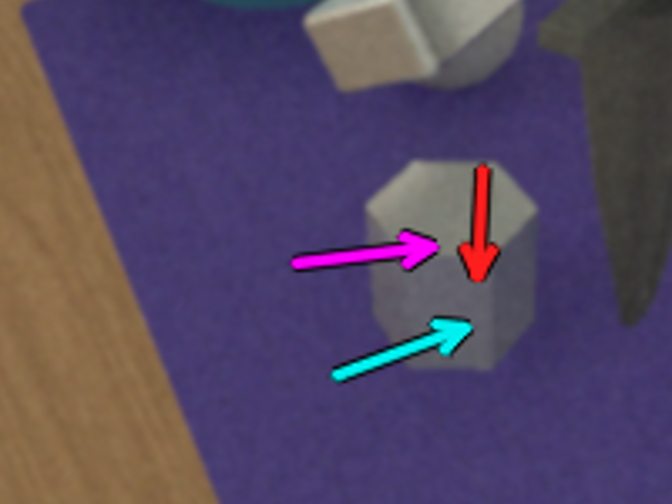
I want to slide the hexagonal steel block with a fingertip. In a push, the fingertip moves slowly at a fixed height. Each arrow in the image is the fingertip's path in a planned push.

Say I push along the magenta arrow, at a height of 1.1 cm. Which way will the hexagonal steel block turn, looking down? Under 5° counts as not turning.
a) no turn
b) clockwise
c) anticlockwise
b

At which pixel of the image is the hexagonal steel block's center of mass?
(452, 264)

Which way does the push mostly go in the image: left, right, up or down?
right

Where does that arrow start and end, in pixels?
From (296, 263) to (431, 246)
